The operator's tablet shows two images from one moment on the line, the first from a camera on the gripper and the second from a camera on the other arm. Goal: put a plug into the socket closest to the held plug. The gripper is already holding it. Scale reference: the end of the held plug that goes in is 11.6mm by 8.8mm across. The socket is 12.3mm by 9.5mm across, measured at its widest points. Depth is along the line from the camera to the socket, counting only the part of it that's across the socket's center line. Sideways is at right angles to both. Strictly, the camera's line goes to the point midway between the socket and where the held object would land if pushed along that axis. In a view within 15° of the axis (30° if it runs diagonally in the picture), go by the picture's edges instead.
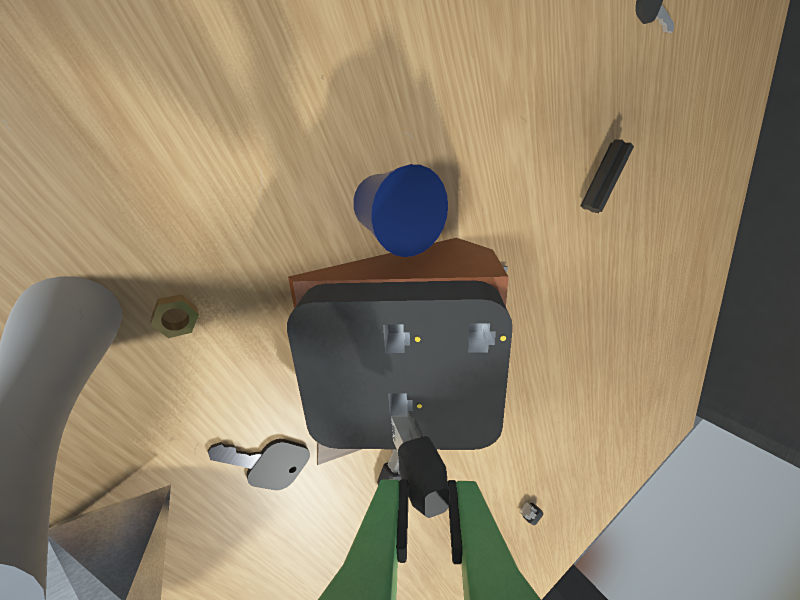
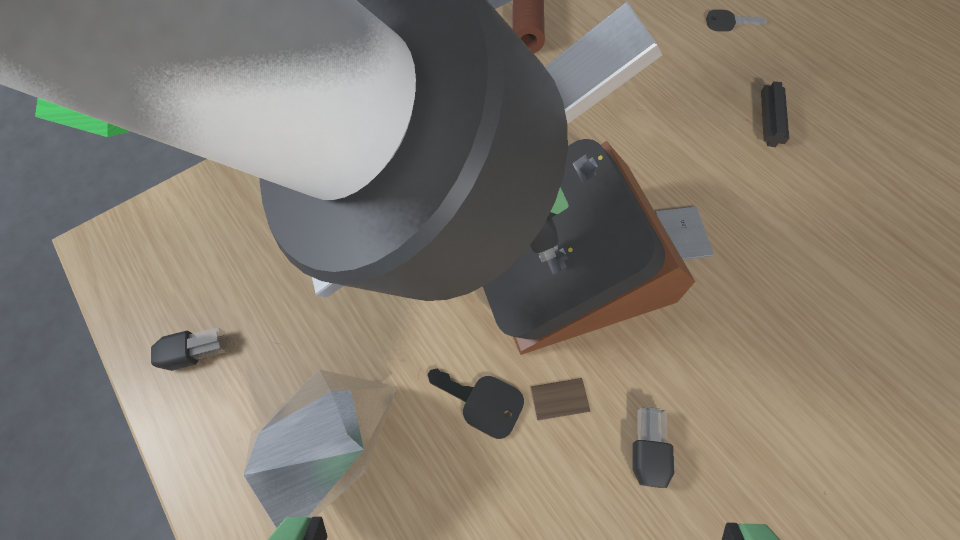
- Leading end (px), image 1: (400, 425)
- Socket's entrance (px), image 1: (398, 405)
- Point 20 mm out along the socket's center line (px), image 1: (394, 444)
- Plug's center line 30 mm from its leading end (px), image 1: (432, 493)
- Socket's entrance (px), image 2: (554, 259)
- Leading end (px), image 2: (544, 248)
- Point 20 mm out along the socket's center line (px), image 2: (534, 249)
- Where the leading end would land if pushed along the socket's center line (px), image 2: (556, 255)
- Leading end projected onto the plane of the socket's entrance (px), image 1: (401, 402)
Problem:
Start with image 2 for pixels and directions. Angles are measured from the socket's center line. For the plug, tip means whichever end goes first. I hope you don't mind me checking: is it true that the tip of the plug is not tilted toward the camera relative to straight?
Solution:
Yes
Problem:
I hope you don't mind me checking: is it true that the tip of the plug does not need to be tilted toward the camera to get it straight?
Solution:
No
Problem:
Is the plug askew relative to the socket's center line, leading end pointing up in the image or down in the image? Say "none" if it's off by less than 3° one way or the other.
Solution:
Down
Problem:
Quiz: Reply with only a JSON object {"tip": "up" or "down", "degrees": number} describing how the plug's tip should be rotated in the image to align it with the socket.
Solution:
{"tip": "up", "degrees": 18}
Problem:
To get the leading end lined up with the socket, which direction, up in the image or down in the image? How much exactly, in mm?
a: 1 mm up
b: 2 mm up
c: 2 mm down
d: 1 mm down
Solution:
c
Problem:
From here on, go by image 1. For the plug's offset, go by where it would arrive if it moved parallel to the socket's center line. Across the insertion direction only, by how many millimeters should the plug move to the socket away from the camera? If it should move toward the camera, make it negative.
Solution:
+2 mm
